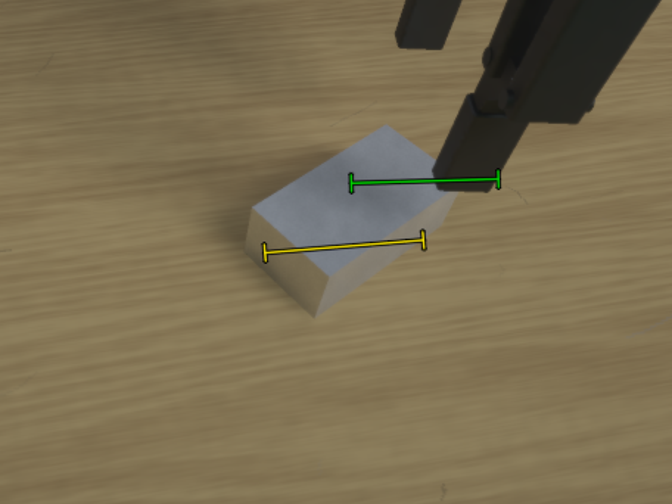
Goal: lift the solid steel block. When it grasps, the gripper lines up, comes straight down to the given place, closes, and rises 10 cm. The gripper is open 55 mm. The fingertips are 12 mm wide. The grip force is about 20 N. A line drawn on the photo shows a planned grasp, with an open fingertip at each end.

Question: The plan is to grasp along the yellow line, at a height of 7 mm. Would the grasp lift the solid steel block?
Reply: No
